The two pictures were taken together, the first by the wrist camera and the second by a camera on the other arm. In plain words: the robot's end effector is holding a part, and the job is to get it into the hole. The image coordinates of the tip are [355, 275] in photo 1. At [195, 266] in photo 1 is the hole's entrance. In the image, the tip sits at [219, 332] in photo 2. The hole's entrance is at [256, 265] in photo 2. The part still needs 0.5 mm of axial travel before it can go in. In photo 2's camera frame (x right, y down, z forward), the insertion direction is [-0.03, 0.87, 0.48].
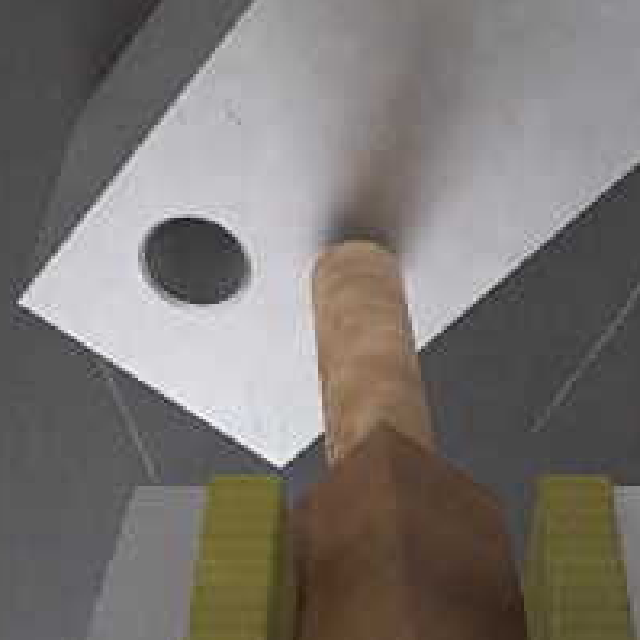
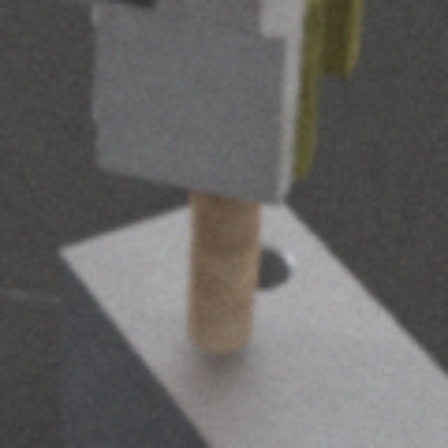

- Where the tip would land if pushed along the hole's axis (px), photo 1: [355, 272]
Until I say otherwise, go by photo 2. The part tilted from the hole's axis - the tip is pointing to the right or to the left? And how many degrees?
0.8° left
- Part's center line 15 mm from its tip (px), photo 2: [223, 252]
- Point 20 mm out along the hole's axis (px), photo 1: [169, 405]
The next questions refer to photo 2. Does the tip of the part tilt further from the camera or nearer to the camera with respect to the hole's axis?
Further
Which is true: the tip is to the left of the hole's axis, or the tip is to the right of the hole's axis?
Left
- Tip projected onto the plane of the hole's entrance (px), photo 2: [219, 335]
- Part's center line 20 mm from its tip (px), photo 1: [374, 407]
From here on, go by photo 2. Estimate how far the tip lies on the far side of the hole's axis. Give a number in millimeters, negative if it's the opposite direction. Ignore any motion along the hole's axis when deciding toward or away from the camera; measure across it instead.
-14.7
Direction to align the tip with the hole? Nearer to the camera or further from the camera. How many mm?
14.7 mm further
